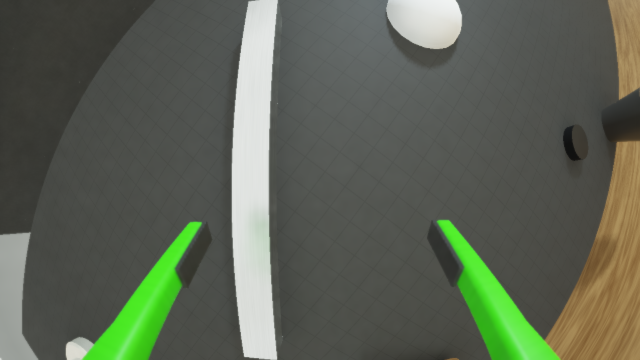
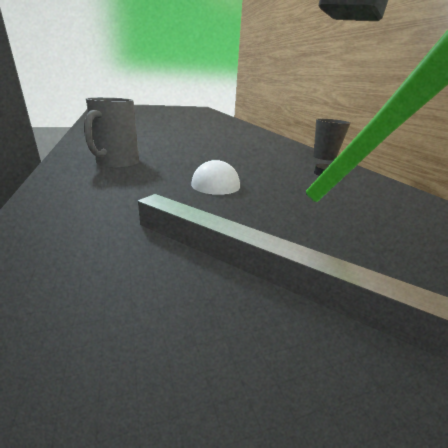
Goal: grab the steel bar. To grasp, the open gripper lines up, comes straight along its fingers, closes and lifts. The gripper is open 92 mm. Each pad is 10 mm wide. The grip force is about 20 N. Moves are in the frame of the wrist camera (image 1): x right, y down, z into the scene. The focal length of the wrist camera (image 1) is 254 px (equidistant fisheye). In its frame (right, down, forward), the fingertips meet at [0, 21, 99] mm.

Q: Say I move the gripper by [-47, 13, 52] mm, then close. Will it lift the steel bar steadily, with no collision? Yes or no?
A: No

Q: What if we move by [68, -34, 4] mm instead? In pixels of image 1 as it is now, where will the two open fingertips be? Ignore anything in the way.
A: [372, 148] and [531, 154]

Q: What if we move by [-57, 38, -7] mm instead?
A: [118, 294] and [291, 322]

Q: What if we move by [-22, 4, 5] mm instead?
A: [173, 233] and [374, 238]

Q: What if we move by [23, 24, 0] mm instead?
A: [264, 286] and [467, 275]

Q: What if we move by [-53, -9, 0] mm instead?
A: [120, 204] and [300, 209]

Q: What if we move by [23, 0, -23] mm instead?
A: [246, 247] and [504, 235]

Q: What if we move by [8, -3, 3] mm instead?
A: [230, 223] and [443, 219]

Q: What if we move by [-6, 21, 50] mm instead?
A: [236, 248] and [384, 248]
